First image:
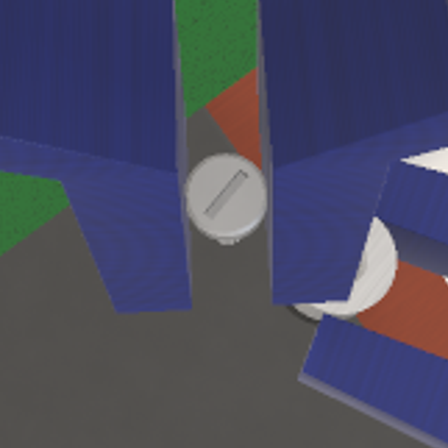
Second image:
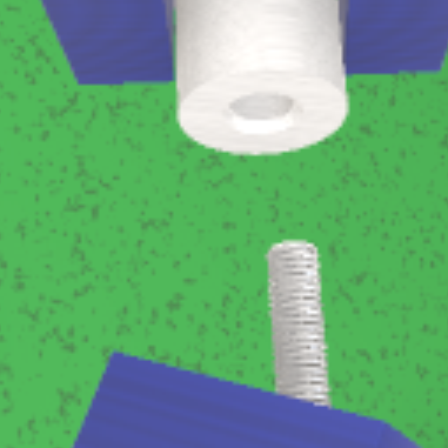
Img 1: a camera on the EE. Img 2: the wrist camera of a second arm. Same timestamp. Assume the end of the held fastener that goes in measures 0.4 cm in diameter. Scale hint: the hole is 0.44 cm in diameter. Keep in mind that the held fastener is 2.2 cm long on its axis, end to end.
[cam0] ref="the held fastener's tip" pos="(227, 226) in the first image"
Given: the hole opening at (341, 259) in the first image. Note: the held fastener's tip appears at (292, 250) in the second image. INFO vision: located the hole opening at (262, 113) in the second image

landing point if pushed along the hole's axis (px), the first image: (227, 232)
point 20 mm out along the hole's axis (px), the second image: (278, 385)
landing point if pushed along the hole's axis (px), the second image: (288, 194)
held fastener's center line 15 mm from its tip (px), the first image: (226, 205)
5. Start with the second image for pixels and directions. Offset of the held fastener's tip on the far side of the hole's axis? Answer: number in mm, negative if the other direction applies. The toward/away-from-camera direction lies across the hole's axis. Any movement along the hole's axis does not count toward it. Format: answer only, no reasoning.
13
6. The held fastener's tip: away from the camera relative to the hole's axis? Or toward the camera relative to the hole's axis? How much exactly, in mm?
away, 13 mm
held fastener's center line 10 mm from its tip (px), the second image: (301, 378)
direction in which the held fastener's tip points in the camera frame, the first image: [0.02, 0.14, 0.99]
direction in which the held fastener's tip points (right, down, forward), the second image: [-0.06, -0.83, 0.56]
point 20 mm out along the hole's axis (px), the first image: (364, 236)
